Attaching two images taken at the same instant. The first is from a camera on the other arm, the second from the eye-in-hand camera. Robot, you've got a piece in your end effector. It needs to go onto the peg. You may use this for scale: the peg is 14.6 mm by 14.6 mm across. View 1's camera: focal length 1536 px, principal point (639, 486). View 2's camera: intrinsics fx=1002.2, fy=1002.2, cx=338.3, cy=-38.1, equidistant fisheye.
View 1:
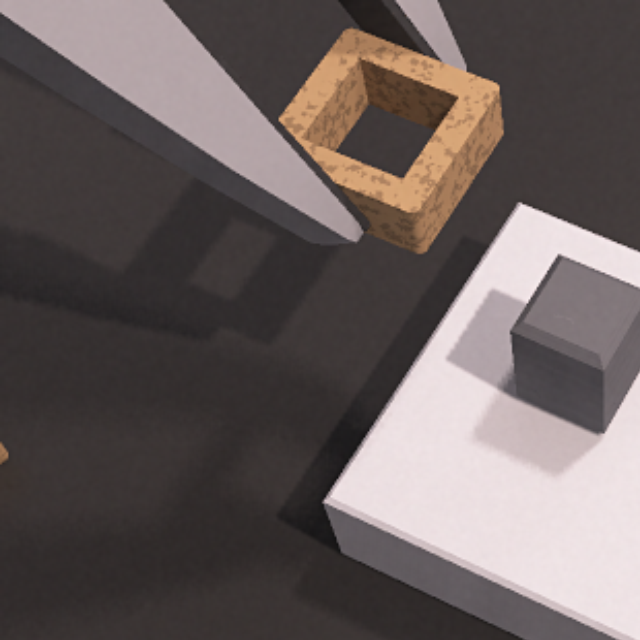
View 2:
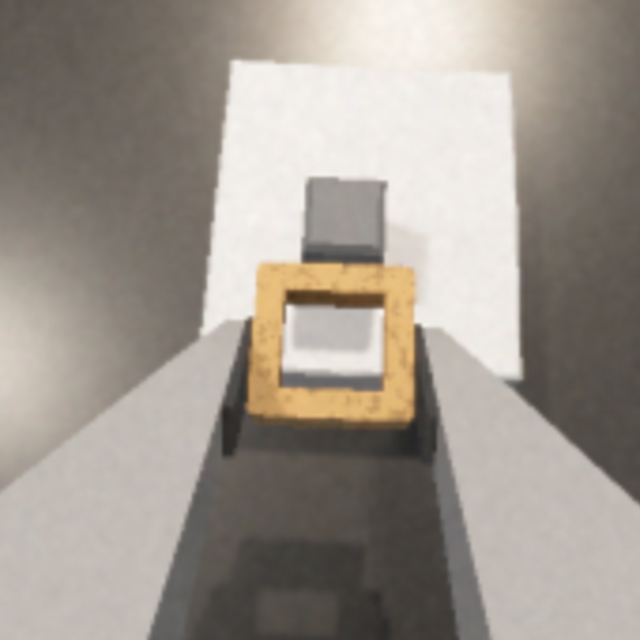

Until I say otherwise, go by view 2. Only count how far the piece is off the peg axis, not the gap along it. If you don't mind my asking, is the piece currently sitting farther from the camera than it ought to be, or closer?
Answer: closer

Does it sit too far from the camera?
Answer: No.

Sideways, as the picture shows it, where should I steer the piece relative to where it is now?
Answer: Further right

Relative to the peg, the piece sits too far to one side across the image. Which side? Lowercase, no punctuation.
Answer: left

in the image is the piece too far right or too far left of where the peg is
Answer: too far left
